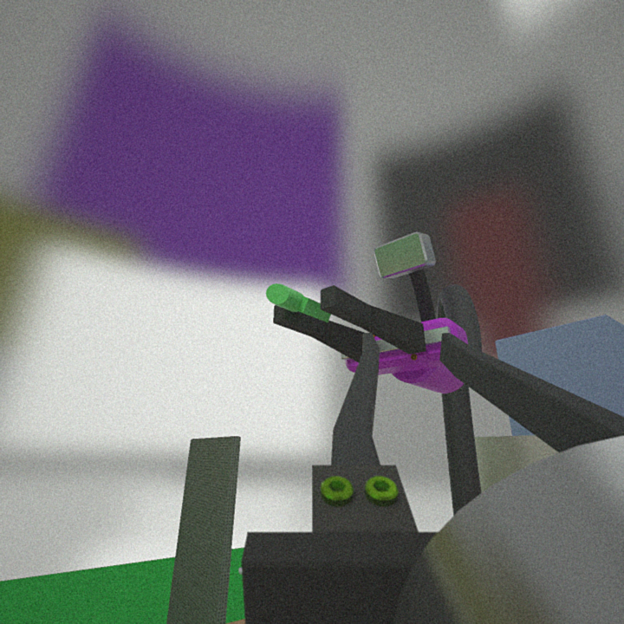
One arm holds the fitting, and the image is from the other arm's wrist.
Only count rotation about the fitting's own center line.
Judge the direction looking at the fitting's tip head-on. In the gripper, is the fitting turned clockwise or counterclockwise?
Clockwise
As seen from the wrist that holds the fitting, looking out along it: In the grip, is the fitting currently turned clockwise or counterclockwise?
Counterclockwise
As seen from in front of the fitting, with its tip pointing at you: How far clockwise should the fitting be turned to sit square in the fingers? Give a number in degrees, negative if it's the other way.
-29
